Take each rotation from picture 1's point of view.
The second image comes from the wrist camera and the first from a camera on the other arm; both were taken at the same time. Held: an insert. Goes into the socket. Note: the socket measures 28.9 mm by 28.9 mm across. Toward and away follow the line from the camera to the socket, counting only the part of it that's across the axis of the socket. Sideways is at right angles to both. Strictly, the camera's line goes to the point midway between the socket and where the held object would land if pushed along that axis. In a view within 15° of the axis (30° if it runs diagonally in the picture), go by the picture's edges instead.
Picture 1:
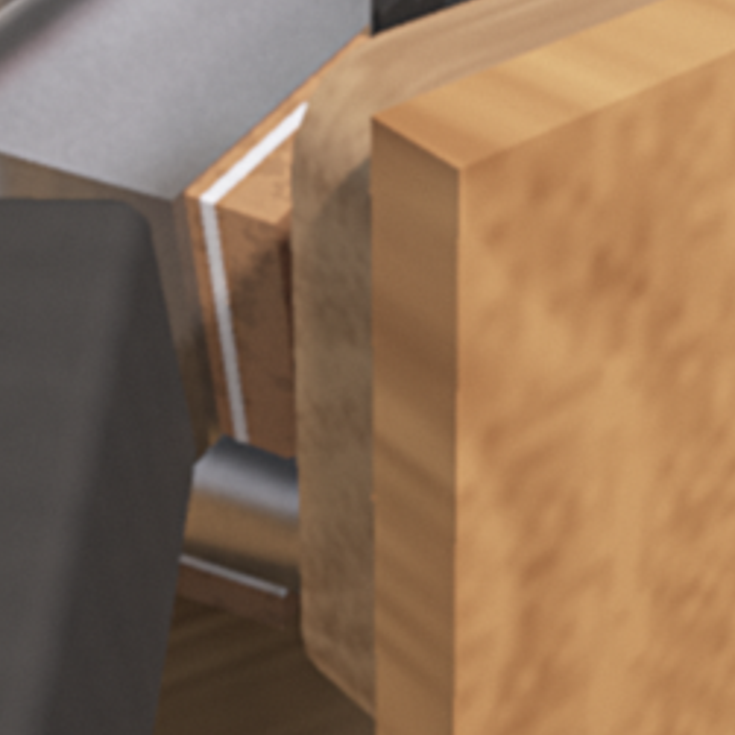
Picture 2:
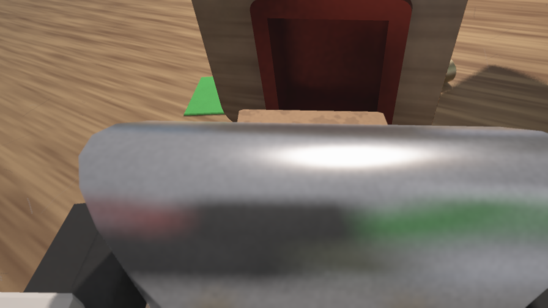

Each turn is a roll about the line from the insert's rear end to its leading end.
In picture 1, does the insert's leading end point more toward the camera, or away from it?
toward
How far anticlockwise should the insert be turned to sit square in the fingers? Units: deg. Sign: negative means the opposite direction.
0
